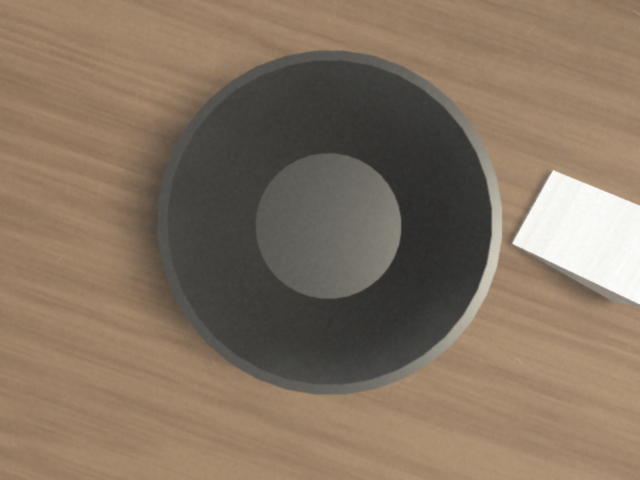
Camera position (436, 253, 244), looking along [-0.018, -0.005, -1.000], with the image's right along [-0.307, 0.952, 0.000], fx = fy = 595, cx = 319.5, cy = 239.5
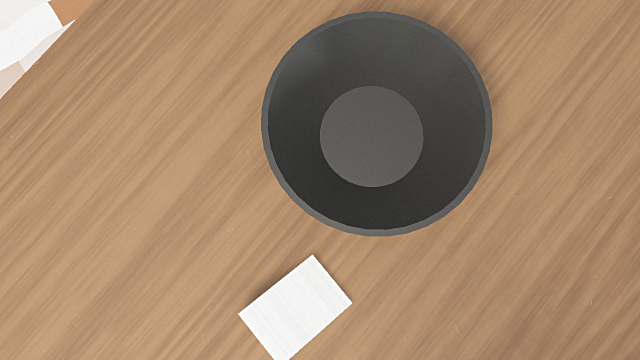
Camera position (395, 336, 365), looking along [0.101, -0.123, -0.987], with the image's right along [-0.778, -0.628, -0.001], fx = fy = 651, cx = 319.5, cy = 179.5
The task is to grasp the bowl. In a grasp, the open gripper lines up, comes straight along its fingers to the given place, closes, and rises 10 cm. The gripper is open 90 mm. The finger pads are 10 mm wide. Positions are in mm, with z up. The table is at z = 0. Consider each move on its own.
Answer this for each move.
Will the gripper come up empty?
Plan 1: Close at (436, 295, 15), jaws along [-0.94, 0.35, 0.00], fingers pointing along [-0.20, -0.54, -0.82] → Yes
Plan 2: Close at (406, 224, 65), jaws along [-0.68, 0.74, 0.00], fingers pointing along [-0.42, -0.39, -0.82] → Yes
